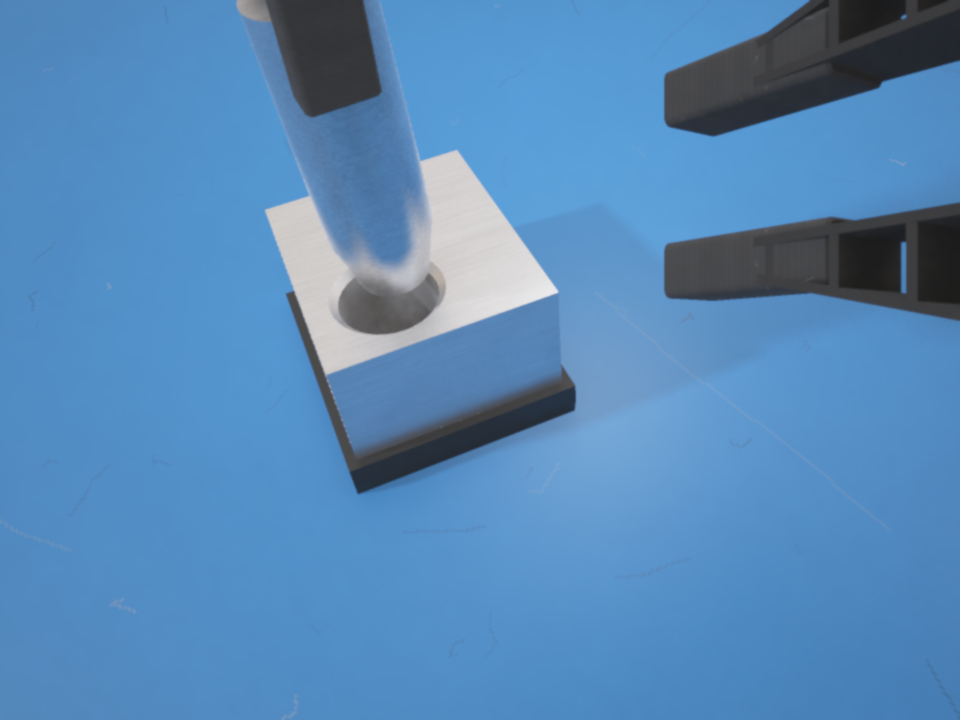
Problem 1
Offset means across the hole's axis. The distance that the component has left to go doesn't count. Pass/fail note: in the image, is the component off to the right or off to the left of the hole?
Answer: Off to the right
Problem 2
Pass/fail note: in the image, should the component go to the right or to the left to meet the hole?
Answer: To the left
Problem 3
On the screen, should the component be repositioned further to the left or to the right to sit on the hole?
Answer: It should be repositioned further to the left.
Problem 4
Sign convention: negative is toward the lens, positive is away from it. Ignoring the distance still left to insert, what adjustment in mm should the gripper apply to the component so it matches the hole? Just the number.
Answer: -1
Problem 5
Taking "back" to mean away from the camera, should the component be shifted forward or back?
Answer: forward
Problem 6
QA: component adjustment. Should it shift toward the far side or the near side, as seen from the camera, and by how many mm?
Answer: Near side, 1 mm
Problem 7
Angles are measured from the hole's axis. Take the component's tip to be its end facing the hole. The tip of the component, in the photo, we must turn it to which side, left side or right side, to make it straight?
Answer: left
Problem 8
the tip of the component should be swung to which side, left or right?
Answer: left
